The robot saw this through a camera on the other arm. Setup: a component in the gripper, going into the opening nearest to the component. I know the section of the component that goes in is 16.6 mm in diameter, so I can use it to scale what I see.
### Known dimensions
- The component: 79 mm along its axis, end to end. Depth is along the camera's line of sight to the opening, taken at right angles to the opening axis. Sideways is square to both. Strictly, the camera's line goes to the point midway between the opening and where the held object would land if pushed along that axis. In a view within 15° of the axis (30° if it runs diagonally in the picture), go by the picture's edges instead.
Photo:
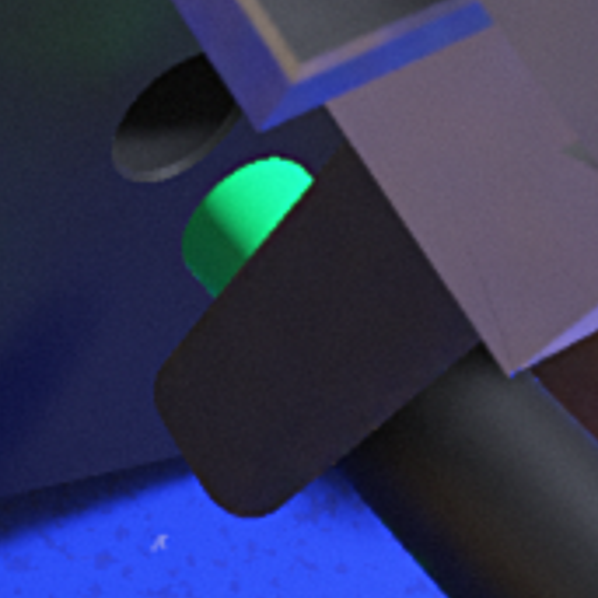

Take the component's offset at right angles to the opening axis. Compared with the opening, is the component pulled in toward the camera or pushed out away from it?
Pushed out

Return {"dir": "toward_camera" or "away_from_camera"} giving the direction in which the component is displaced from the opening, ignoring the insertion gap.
{"dir": "away_from_camera"}

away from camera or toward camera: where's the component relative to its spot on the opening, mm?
away from camera, 4.3 mm

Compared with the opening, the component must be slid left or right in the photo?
Right

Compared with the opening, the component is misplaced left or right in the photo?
Left
